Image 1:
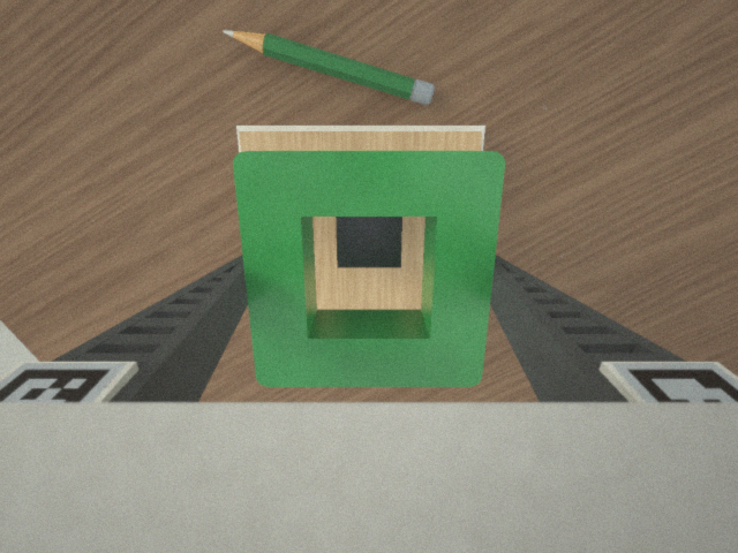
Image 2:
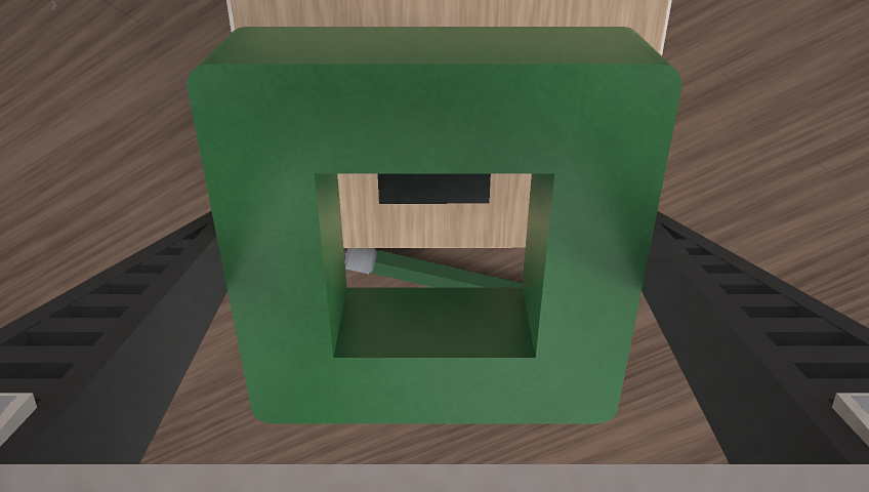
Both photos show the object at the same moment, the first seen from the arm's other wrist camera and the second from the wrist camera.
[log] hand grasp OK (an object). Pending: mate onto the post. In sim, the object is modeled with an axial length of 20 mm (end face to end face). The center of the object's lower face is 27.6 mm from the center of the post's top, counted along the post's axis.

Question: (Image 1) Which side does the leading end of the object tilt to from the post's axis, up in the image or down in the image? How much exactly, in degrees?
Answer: 0.0°

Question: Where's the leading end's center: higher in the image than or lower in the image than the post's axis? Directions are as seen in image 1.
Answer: lower

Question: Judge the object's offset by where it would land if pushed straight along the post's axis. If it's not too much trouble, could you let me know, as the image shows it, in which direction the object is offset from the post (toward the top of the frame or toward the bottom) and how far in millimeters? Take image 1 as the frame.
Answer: Toward the bottom of the frame, 1.0 mm

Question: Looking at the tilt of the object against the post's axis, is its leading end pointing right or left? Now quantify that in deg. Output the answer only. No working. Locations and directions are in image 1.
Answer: left, 0.3°
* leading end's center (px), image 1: (368, 259)
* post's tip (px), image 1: (369, 236)
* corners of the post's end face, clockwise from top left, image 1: (335, 203), (402, 203), (401, 267), (337, 267)
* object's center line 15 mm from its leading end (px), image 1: (368, 275)
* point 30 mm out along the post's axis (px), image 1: (368, 258)
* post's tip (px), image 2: (434, 152)
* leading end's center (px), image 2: (434, 210)
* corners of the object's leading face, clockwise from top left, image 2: (224, 26), (644, 26), (592, 349), (276, 349)
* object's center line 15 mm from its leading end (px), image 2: (434, 256)
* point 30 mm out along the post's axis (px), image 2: (434, 222)
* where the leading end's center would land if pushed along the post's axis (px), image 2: (433, 148)
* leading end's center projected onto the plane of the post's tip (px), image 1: (369, 239)
